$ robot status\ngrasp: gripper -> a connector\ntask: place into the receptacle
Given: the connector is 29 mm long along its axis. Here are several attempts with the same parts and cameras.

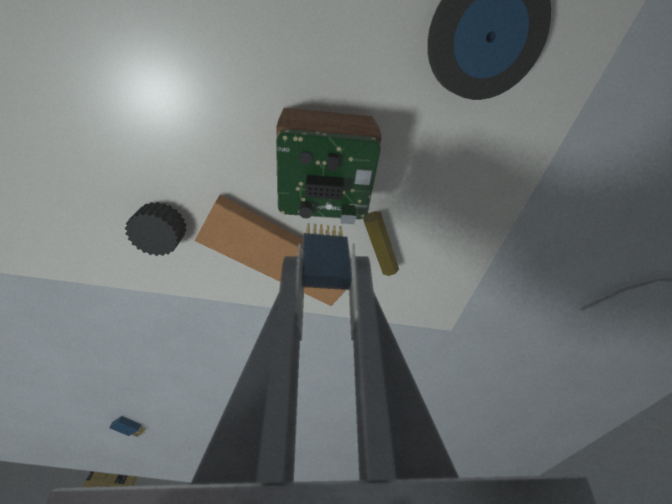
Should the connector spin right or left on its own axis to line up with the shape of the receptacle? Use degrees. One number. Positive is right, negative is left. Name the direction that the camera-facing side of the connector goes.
-4.1
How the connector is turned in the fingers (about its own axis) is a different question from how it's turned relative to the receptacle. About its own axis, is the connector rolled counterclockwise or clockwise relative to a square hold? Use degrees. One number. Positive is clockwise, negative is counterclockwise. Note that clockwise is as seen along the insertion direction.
+8.7

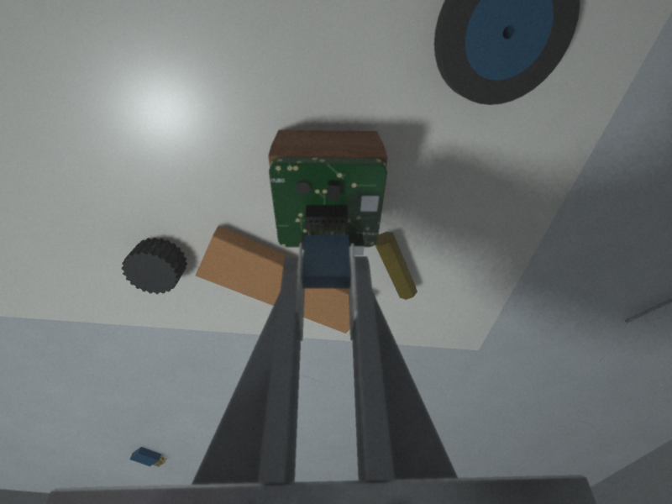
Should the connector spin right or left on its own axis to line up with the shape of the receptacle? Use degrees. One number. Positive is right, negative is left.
0.0
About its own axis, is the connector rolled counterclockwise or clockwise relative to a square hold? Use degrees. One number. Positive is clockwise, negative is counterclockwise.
0.0

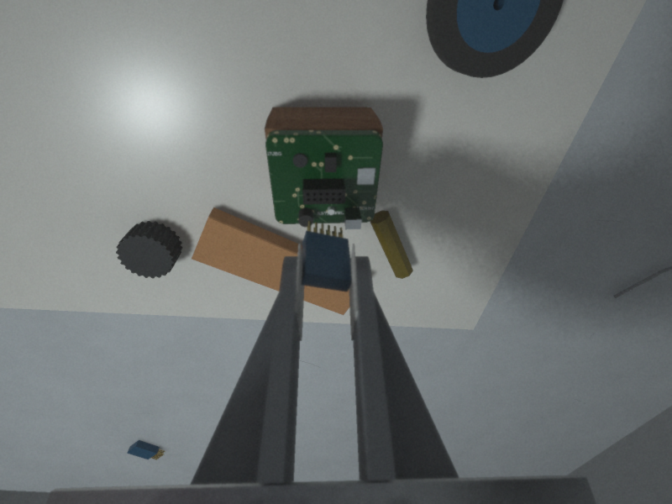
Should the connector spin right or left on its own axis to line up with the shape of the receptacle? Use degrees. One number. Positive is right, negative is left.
-15.9
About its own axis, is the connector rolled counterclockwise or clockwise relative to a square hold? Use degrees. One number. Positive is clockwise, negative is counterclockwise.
+16.0
